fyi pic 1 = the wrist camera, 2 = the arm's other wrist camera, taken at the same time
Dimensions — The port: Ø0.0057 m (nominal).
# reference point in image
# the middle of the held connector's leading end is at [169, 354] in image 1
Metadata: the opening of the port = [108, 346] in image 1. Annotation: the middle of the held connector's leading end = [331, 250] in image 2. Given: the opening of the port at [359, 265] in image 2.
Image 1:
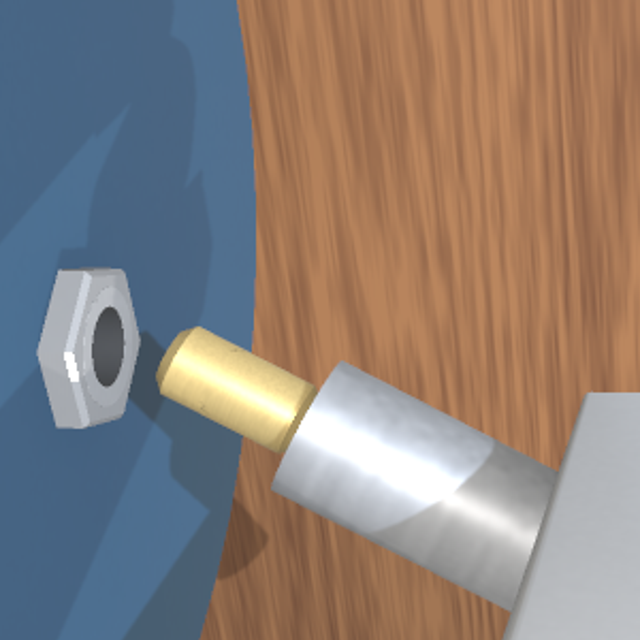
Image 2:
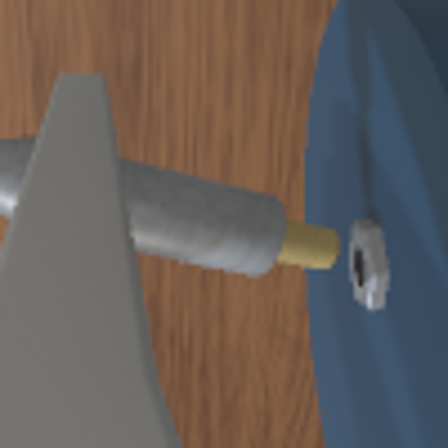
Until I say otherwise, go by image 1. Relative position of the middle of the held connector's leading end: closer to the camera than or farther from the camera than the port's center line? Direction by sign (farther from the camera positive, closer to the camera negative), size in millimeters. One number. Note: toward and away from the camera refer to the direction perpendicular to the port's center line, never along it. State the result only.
+2.3
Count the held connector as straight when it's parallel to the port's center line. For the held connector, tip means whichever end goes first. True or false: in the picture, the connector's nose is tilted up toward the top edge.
True
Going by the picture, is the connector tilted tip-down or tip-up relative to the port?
tip-up
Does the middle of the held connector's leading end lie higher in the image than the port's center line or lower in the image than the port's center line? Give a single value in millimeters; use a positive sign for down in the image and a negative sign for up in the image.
+0.4
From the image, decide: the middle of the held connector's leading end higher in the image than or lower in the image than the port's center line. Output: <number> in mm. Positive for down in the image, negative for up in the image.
+0.4
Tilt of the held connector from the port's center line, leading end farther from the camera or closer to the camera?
Closer
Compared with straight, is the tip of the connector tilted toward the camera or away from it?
The tip is tilted 10.2° toward the camera.
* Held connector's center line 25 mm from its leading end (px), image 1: [479, 513]
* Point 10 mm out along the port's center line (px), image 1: [246, 350]
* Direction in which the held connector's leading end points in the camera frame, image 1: [-0.88, -0.47, -0.07]
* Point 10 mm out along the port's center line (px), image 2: [285, 272]
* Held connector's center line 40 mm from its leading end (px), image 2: [52, 186]
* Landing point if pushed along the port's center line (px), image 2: [357, 247]
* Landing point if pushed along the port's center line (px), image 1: [121, 353]
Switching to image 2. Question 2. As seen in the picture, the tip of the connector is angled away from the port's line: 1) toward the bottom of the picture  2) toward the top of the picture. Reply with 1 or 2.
1
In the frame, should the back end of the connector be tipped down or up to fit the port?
down
